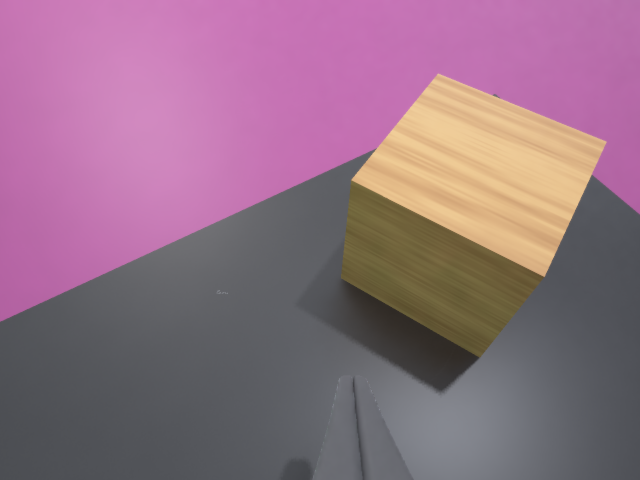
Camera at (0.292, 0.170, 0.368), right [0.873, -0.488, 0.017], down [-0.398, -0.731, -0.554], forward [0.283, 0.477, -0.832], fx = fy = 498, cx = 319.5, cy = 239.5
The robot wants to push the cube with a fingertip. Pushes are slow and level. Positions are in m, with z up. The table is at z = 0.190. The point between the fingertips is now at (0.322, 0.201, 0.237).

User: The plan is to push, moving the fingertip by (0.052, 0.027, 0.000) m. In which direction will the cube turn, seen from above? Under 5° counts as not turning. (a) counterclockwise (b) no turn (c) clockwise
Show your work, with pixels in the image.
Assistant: The push goes from (352, 383) to (447, 230).
In the image, it goes mostly up.
The center of mass is at (459, 217). Projected to the push's height, it's at (471, 188).
The push's line passes through the center of mass.
Pushing up, through the center of mass, slides it with almost no turn.
Answer: b

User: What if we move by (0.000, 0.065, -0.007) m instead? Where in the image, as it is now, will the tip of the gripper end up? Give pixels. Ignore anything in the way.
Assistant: (251, 222)

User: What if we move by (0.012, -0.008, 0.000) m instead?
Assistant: (407, 387)

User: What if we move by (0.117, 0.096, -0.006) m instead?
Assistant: (466, 65)

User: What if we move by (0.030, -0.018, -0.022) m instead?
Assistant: (463, 409)

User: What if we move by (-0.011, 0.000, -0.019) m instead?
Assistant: (314, 422)

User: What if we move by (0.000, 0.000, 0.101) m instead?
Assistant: (427, 52)

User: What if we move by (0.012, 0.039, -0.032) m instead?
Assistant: (318, 301)
